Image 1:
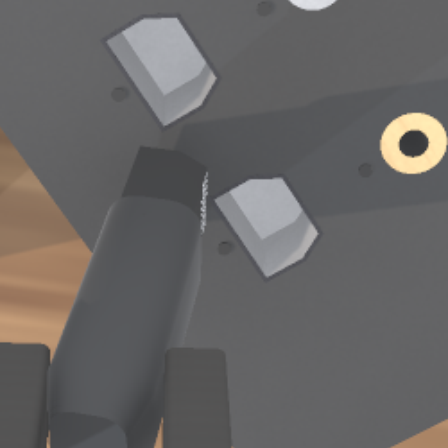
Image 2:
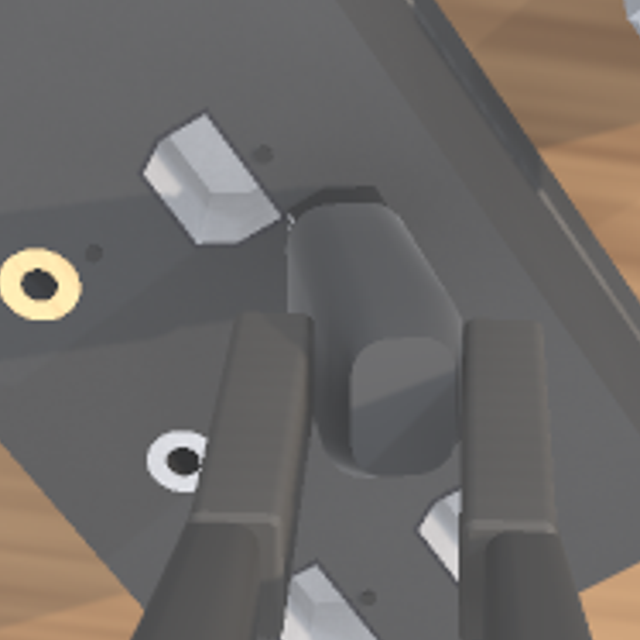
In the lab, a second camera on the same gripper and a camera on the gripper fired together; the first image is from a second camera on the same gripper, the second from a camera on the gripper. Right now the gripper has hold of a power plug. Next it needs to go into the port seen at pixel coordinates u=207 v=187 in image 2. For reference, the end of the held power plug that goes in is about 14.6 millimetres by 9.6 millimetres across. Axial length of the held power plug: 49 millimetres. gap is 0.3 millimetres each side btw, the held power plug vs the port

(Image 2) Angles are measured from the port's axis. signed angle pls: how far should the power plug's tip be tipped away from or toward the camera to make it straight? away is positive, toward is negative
-16°

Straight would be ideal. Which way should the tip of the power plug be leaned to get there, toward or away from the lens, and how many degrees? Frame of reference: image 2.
Toward the lens, 16°

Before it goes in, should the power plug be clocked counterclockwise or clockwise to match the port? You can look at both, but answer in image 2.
counterclockwise

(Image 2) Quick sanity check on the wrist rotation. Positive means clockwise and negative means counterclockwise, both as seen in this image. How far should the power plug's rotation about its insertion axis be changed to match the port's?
-34°

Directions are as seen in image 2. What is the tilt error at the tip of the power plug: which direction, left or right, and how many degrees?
Left, 8°

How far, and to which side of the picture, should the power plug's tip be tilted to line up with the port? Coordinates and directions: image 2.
8° to the right

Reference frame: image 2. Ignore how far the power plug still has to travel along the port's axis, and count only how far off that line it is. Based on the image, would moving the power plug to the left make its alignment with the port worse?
No

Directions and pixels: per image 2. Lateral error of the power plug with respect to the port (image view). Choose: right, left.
Right

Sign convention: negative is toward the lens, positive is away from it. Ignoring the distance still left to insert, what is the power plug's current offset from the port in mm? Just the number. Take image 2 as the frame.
3.1

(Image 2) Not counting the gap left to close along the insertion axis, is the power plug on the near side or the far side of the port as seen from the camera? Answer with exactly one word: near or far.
far
